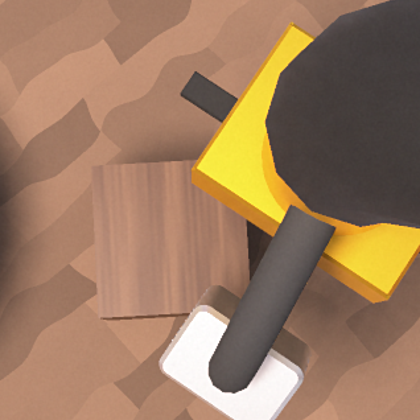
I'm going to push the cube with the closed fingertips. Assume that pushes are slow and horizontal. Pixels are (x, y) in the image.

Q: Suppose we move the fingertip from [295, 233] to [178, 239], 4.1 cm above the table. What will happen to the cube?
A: It slides along with almost no turn.
